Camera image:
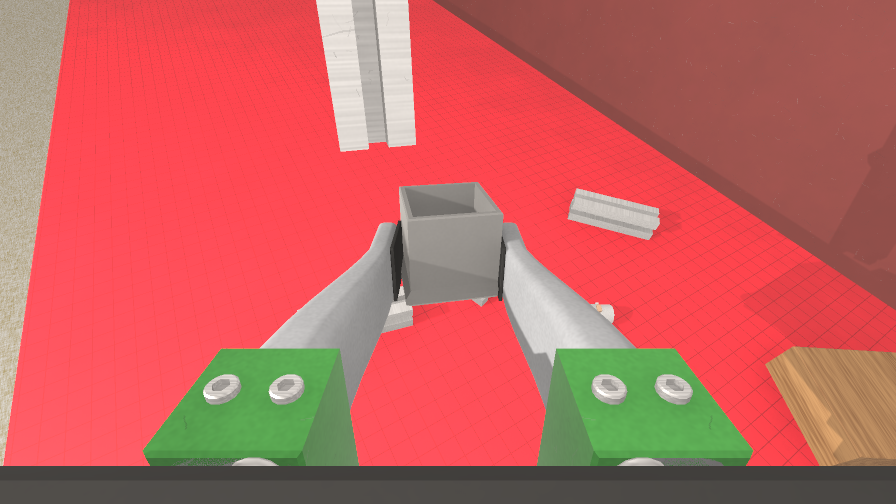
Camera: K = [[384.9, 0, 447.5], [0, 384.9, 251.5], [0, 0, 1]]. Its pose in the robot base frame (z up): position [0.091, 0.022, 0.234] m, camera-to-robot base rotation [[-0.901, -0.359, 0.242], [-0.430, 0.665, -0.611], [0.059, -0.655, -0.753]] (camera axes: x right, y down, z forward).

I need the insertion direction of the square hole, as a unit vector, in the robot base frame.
[-0.19, 0.28, -0.94]

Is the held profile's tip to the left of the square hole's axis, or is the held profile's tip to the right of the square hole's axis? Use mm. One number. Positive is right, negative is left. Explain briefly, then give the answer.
Tip at (374, 138), square hole at (447, 198)
Gap along the axis ≈ 13.4 mm
Pushed straight in, it lands at (378, 183)
Its miss has a component of 67.6 px left
Scale that way ≈ 3.46 px/mm
Offset = 67.6 / 3.46 = 19.5 mm
Answer: -19.5

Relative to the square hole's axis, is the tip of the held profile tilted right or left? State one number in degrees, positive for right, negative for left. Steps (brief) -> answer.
Tip at (374, 138)
30 mm back along its center line: (361, 15)
If it were straight, that would be at (364, 15)
The difference has a component of 2.9 px left
At about 4.11 px/mm, that's 2.9 / 4.11 = 0.7 mm
Its back end leans asin(0.7 / 30) = 1° that way, so its tip points right
Answer: +1

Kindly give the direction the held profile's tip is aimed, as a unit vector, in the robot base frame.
[-0.19, 0.24, -0.95]

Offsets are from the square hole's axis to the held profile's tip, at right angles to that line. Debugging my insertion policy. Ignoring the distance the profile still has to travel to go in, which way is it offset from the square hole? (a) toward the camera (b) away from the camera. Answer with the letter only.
b

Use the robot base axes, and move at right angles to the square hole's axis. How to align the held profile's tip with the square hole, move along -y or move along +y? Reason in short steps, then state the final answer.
Move right ≈ 19.5 mm, along [-0.86, -0.51, 0.02]
Move to the far side ≈ -13.9 mm, along [0.47, -0.81, -0.34]
y: 19.5 × -0.51 + -13.9 × -0.81 = 1.3 mm
Answer: +y

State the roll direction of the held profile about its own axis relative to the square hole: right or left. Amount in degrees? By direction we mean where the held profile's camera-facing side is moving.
right, 4 degrees

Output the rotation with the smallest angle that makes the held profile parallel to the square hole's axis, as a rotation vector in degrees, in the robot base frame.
[2, 0, -1]

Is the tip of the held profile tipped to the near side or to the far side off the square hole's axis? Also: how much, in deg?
far side, 2 degrees

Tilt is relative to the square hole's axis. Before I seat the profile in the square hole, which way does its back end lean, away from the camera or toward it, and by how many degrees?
Toward the camera, by 2 degrees.
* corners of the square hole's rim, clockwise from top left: (404, 187), (474, 183), (496, 210), (412, 217)
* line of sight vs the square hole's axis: 68 degrees
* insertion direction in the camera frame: [-0.01, 0.87, 0.49]
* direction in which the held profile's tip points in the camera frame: [0.01, 0.85, 0.53]
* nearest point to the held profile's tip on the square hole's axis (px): (447, 149)
